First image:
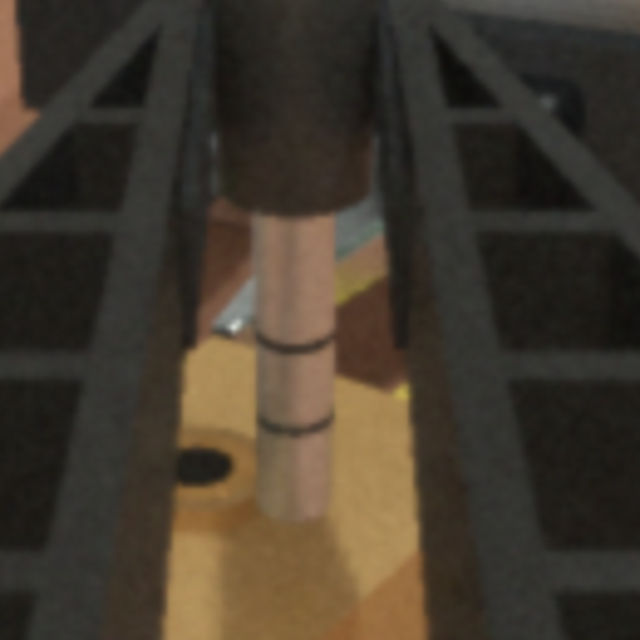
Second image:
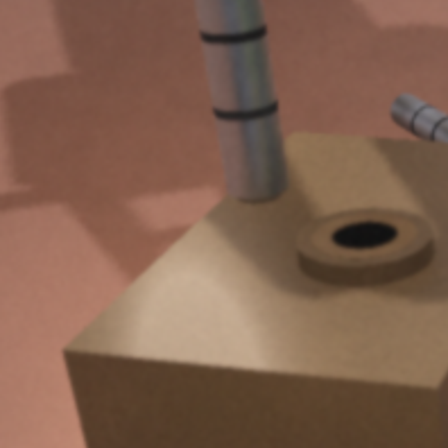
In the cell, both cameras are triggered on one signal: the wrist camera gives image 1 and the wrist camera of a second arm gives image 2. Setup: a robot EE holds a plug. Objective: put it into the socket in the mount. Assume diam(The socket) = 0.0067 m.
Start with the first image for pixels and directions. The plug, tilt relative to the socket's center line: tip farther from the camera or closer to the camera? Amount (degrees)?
2° farther

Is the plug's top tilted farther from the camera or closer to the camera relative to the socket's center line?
Closer

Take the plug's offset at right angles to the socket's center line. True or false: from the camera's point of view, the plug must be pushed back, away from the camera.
True

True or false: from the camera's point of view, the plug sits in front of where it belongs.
True

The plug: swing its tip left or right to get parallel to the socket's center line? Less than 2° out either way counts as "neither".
neither

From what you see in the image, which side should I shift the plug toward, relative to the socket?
The left

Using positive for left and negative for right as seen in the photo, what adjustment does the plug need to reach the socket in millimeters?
+8.2 mm
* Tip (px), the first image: (294, 508)
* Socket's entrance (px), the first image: (196, 466)
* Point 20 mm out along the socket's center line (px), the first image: (193, 258)
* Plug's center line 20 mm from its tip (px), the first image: (294, 295)
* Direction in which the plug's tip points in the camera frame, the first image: [0.00, 0.93, 0.38]
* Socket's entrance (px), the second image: (364, 235)
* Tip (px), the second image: (260, 196)
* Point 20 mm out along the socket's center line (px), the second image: (342, 37)
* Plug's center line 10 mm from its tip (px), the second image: (244, 100)
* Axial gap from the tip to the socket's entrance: 1.9 mm
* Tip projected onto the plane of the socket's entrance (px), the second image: (262, 213)
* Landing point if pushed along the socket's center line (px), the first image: (294, 528)
